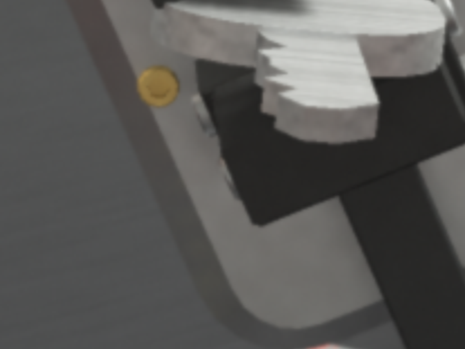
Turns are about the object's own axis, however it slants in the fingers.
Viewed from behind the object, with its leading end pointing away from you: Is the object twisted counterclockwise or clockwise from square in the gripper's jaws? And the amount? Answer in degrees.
counterclockwise, 29°
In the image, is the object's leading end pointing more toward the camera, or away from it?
toward
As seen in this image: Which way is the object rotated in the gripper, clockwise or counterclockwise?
clockwise
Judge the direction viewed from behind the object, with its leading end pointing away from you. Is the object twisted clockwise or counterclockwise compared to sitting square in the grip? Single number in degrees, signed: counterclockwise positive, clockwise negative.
29
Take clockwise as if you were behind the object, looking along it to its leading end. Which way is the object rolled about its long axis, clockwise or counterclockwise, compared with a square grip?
counterclockwise
